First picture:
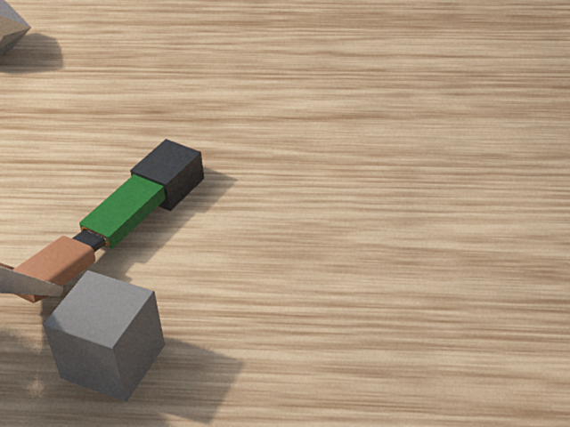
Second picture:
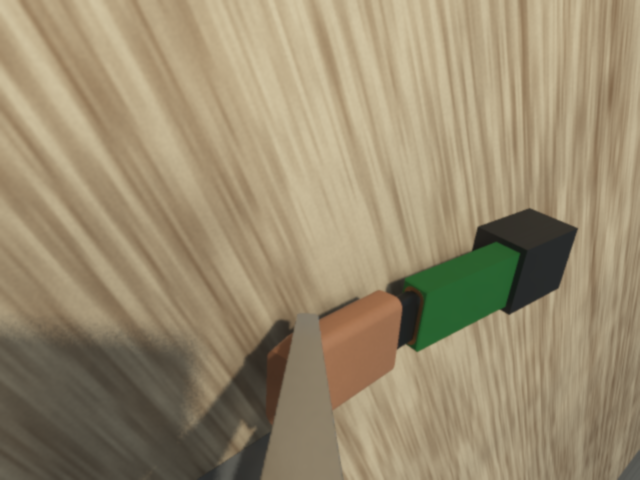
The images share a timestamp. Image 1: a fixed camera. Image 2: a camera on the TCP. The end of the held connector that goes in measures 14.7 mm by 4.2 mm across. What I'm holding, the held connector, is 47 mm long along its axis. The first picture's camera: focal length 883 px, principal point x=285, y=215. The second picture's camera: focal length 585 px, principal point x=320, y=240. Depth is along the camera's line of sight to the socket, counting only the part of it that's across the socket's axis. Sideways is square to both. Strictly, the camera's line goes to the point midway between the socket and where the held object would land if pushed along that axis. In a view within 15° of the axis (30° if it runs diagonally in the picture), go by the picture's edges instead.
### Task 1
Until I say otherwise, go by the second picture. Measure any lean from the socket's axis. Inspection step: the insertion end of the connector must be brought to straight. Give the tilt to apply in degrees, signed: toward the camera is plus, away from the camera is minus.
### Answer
6°
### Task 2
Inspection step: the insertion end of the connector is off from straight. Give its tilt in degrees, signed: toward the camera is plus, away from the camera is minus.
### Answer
-6°
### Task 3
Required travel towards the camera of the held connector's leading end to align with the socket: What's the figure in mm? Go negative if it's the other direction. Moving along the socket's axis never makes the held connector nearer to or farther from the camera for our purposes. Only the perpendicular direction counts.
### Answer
0.1
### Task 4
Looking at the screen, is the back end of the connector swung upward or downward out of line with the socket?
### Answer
downward
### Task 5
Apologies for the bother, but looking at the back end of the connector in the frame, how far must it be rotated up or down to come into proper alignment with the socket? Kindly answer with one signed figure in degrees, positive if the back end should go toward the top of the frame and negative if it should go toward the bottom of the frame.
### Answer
+4°
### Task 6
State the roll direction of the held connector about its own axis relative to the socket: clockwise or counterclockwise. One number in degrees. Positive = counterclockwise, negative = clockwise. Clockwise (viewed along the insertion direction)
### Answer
4
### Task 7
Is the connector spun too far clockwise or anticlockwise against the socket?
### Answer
anticlockwise
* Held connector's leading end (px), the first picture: x=94, y=237
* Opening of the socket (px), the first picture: x=95, y=236
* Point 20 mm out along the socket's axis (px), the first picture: x=66, y=262
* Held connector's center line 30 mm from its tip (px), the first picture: x=48, y=270
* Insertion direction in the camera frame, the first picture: [0.52, -0.59, 0.62]
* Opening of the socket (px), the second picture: x=410, y=316
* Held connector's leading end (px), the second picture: x=408, y=316
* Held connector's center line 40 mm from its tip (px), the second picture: x=303, y=379
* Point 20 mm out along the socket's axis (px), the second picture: x=355, y=341
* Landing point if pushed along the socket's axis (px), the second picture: x=409, y=315
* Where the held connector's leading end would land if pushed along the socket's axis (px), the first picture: x=95, y=236
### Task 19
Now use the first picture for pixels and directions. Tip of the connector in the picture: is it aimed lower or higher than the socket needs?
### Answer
lower
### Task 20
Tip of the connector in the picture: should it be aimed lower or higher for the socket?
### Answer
higher
